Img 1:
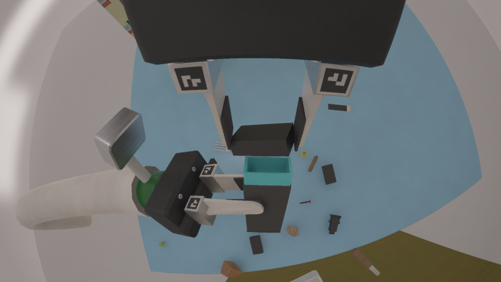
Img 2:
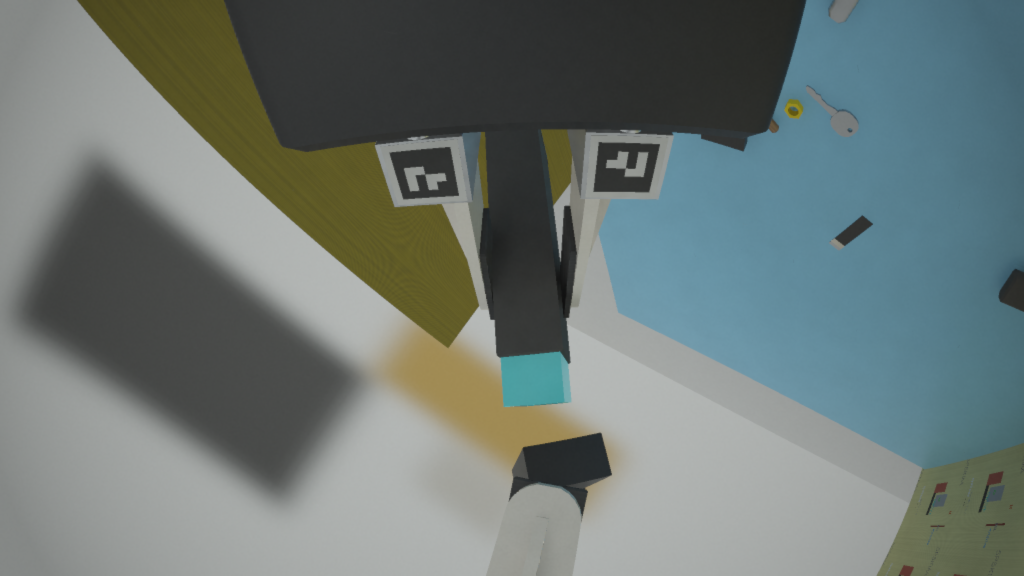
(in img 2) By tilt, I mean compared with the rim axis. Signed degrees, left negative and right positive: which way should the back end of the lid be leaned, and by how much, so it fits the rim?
-8°
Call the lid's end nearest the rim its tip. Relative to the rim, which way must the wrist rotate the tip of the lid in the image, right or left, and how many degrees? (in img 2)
Right, 8 degrees
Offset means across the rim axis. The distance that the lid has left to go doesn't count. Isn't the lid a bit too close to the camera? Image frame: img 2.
Yes
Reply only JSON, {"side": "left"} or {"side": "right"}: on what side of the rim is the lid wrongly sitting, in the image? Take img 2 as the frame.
{"side": "right"}
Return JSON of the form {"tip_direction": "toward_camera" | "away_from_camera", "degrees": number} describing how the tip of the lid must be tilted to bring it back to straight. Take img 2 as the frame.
{"tip_direction": "toward_camera", "degrees": 16}
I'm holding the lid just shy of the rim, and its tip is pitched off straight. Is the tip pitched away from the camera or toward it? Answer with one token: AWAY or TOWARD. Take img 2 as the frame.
AWAY
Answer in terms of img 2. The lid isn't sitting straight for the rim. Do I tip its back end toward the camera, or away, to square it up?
Away
